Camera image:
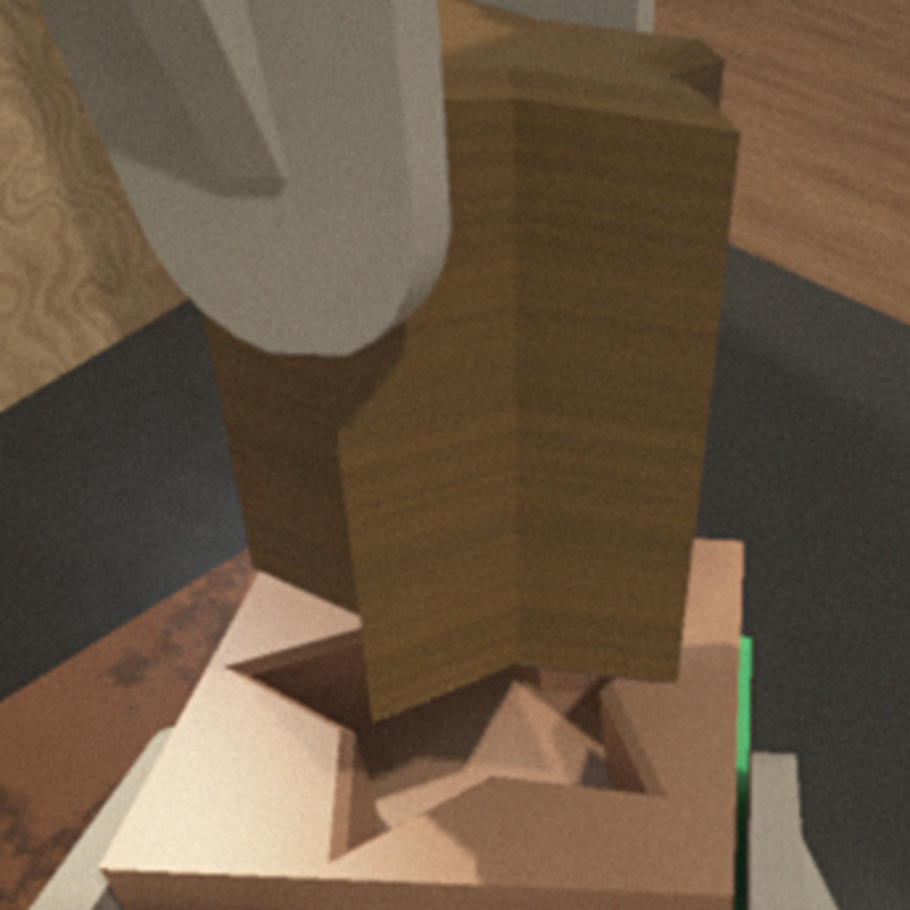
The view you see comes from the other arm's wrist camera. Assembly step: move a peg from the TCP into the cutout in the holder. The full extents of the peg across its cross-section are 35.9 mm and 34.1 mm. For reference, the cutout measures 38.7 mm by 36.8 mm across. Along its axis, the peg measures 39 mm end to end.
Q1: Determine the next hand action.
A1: Tilt the peg's rear end 6° left and 4° toward the camera, pivoting on its leading end. Turn it 3° clockwise, as seen from its rear end. Shift the peg 2.6 mm left and 0.8 mm away from the camera. Then slide it straight in.
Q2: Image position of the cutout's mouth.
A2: (473, 677)
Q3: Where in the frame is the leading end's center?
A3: (491, 599)
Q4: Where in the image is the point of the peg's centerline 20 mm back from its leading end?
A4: (485, 361)
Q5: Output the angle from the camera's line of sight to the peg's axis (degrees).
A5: 56°
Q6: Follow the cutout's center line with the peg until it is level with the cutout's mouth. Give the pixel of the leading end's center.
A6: (504, 679)
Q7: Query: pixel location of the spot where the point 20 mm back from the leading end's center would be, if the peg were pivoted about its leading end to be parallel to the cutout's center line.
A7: (455, 370)
